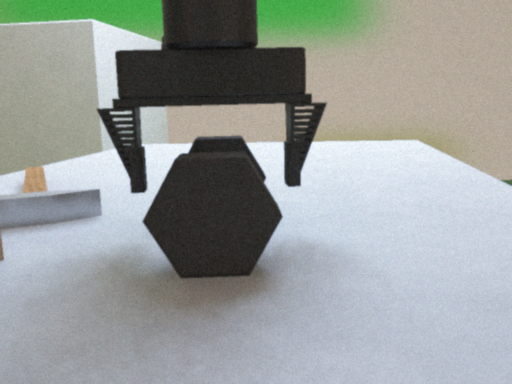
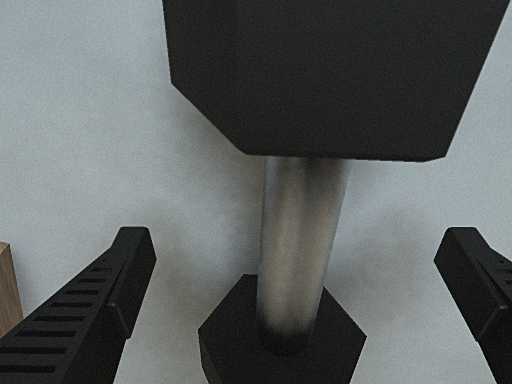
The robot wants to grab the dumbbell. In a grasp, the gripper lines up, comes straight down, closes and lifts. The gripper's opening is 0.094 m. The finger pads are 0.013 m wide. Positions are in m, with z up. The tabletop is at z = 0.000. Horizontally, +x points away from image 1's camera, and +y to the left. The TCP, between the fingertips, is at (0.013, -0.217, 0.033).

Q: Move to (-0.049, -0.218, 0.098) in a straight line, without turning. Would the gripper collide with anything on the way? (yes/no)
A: no
